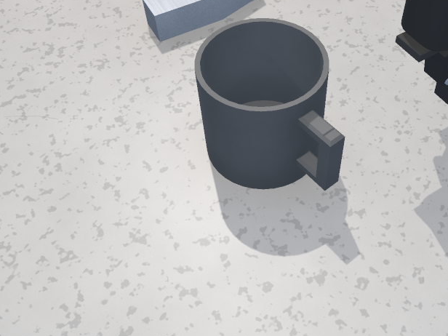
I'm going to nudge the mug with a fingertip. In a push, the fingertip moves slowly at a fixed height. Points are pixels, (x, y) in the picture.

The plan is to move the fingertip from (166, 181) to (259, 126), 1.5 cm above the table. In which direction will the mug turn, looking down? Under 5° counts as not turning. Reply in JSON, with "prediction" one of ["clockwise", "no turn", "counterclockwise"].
{"prediction": "clockwise"}
